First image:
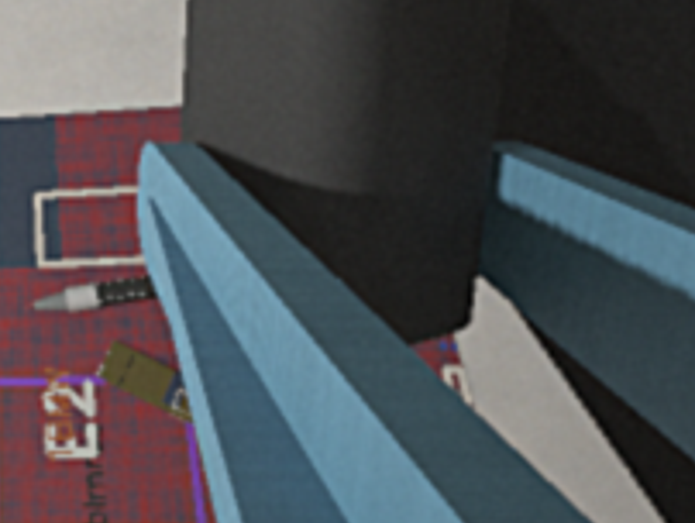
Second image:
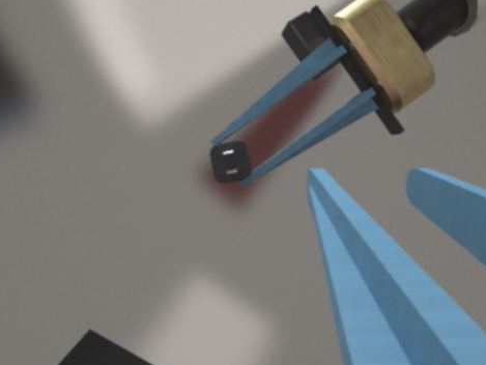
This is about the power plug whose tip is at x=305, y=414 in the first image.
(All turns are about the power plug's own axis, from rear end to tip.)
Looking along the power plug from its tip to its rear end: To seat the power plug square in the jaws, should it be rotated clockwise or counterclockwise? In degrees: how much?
24° counterclockwise
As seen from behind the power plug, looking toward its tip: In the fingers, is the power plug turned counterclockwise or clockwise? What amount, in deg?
24° counterclockwise
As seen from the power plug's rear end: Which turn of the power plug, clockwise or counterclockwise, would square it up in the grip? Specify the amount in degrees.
24° clockwise
